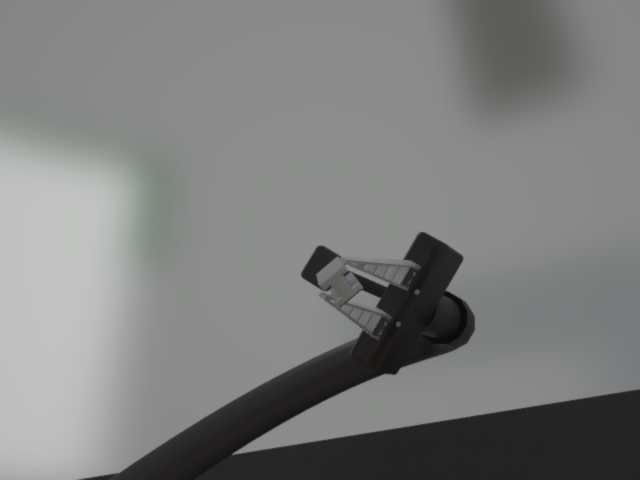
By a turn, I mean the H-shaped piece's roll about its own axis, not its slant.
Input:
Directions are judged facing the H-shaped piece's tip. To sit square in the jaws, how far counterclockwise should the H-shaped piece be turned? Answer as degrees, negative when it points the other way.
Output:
+20
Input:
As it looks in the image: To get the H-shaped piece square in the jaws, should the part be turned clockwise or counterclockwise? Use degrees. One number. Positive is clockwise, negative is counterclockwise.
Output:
-20
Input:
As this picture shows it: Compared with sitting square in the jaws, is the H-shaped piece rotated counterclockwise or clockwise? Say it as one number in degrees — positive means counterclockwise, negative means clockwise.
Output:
-20
